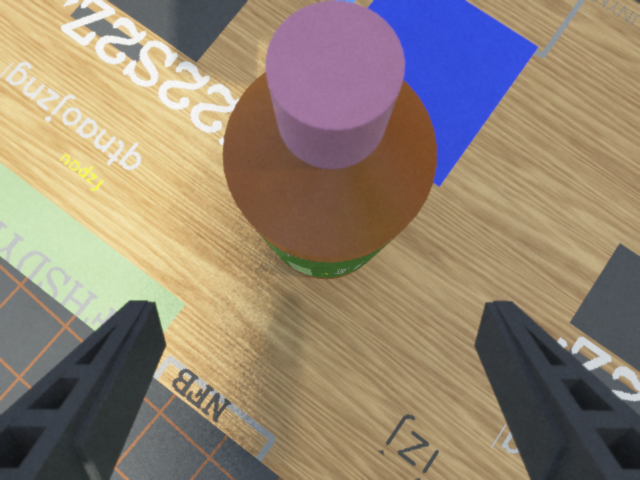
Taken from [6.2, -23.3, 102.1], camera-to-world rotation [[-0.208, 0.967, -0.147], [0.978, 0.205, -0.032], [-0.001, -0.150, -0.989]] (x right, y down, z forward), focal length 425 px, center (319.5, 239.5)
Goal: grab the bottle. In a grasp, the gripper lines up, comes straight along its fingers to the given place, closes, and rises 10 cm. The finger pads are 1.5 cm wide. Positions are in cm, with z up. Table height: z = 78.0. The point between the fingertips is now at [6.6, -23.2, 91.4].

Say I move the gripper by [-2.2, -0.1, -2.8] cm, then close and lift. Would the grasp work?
No

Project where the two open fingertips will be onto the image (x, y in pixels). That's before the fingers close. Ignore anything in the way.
[208, 249] and [453, 249]
